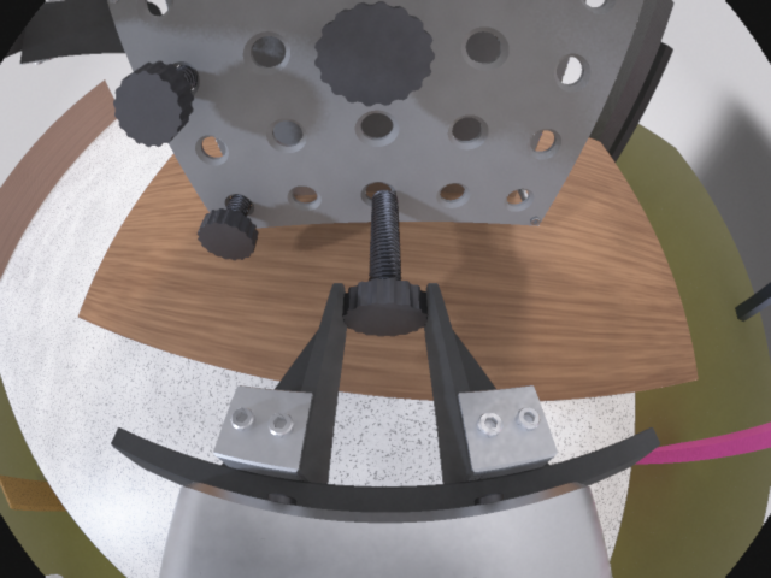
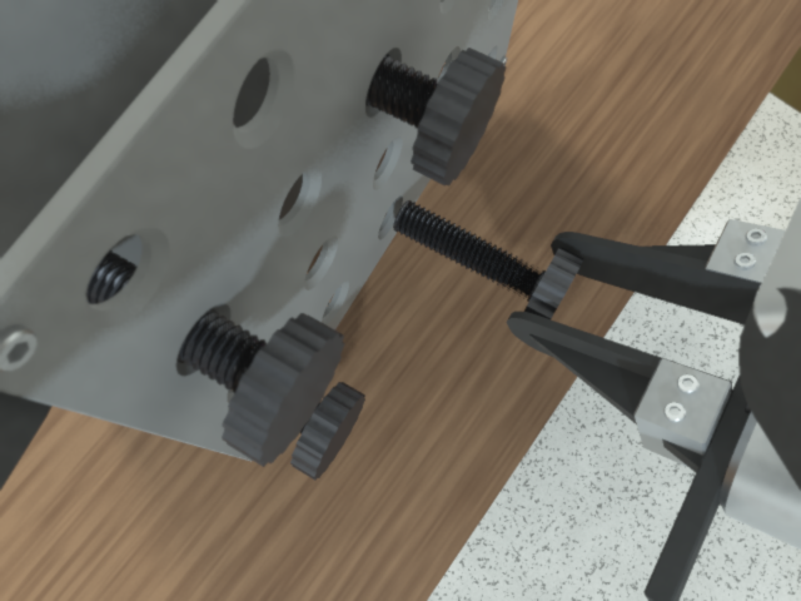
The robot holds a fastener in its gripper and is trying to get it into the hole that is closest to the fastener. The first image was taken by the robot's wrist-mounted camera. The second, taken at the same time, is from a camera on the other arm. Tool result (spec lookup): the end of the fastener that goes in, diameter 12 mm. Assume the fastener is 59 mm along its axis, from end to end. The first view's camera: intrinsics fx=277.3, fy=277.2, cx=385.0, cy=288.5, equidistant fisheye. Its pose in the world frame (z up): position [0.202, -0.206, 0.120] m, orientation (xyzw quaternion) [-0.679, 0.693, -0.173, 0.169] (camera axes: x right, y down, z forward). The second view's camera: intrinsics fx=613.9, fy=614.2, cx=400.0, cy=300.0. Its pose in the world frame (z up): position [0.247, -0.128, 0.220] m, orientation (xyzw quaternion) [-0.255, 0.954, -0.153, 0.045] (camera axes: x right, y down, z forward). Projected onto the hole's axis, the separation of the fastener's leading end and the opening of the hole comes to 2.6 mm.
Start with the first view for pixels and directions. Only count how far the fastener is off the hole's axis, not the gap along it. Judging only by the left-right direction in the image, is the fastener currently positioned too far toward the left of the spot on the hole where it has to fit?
No
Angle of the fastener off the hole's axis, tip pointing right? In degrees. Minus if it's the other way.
1
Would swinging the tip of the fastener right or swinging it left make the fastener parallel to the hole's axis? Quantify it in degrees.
Left, 1 degree
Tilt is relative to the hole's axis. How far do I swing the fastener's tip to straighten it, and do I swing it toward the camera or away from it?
2°, toward the camera
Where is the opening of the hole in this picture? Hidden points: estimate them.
x=378, y=195
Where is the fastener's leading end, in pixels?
x=384, y=199
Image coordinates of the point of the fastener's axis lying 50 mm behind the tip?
x=385, y=297
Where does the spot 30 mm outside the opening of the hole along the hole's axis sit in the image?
x=379, y=247
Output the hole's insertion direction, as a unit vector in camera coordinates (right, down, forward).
[-0.02, -0.88, 0.47]
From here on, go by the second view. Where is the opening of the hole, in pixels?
x=390, y=218
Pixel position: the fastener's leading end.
x=401, y=215
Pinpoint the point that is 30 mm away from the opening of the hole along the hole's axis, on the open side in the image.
x=469, y=259
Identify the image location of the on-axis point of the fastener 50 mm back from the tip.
x=535, y=285
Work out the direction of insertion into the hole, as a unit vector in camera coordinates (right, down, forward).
[-0.87, -0.47, 0.16]
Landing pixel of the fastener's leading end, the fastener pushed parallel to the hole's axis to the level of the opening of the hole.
x=394, y=211
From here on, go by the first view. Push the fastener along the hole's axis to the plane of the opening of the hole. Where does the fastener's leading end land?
x=384, y=195
